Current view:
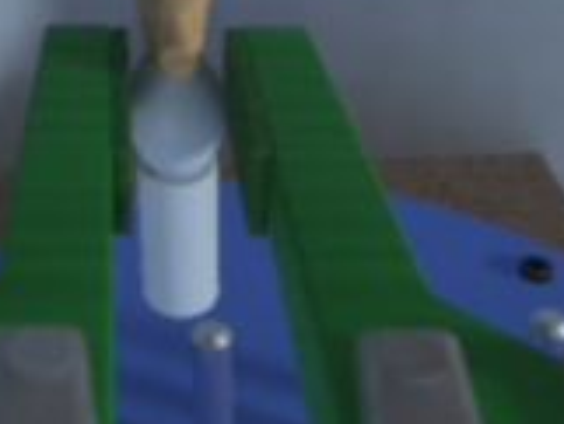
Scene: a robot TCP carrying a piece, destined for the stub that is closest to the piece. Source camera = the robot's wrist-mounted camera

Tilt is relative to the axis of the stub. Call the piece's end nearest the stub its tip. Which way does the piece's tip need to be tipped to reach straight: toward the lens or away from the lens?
Toward the lens, by 5°.
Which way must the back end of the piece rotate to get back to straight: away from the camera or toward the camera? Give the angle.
Away from the camera, 5°
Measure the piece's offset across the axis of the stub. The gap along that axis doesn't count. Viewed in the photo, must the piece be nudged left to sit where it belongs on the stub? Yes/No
No
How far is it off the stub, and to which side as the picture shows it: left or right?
3.7 mm to the left
